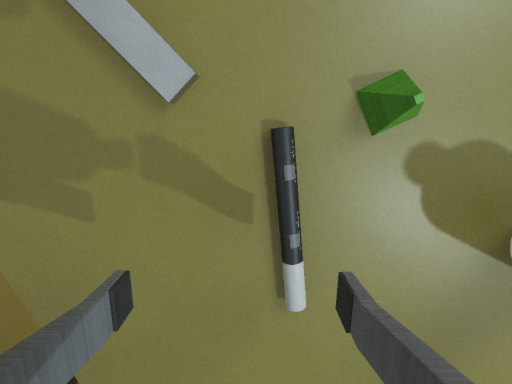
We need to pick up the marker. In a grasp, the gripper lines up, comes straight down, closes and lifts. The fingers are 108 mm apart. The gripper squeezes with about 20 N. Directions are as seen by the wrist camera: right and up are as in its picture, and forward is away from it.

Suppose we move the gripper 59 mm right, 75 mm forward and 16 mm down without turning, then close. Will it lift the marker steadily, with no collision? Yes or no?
Yes

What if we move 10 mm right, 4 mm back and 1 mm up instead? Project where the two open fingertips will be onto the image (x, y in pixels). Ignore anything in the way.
(148, 290) and (359, 291)

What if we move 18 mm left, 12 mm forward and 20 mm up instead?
(108, 246) and (298, 247)

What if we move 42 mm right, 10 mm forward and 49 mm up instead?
(215, 195) and (406, 197)

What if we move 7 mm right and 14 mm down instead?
(145, 315) and (350, 317)
